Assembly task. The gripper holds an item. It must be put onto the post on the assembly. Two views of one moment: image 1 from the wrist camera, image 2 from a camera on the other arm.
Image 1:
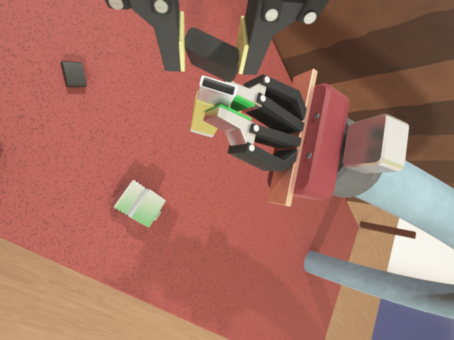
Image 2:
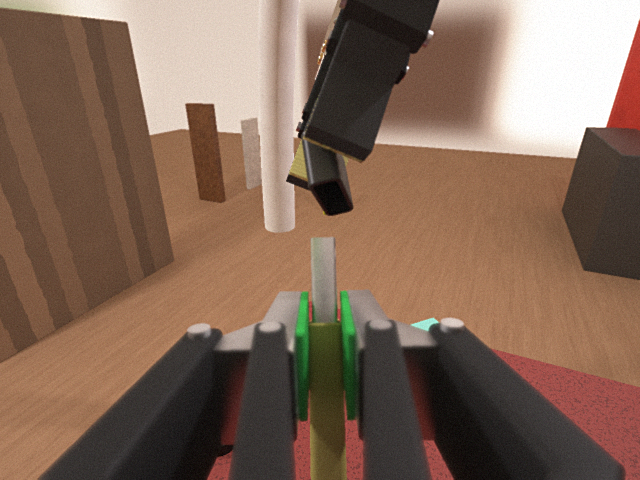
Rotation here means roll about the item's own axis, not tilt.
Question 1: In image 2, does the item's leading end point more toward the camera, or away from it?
toward
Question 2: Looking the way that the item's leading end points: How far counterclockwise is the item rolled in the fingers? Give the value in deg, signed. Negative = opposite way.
-27
